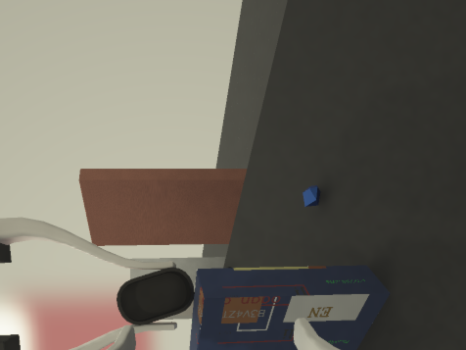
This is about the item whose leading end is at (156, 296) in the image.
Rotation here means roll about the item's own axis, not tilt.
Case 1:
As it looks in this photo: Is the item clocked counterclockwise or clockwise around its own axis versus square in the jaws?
Counterclockwise
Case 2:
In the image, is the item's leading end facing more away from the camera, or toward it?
Toward
